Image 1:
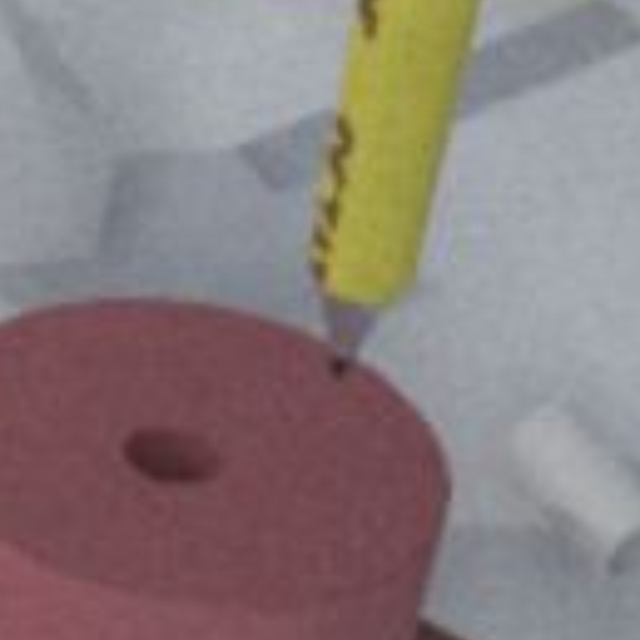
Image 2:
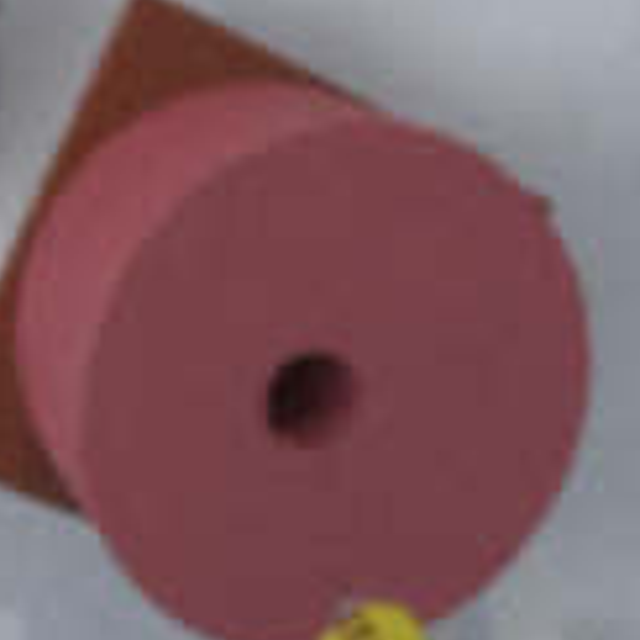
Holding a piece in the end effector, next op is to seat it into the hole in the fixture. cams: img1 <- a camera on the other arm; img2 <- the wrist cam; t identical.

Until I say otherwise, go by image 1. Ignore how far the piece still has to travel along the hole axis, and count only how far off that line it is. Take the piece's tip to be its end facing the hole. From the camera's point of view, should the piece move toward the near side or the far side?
Toward the far side.
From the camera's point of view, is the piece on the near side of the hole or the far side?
The near side.
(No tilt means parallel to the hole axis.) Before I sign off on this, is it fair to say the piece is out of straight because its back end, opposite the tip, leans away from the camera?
No
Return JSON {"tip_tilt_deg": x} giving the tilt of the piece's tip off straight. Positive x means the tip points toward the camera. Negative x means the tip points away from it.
{"tip_tilt_deg": -10}
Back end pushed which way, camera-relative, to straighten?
Away from the camera.
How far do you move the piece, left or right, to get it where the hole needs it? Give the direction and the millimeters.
19 mm left
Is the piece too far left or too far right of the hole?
right
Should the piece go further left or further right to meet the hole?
left
